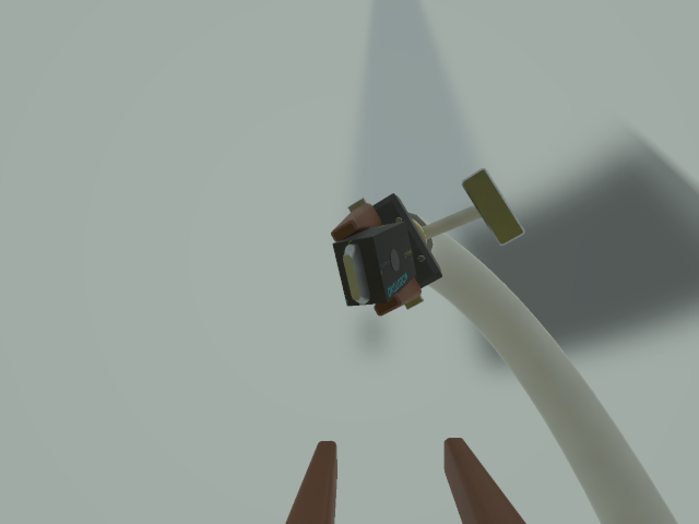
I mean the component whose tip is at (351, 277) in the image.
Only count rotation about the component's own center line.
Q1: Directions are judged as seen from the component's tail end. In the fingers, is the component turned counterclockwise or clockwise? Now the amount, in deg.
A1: counterclockwise, 20°
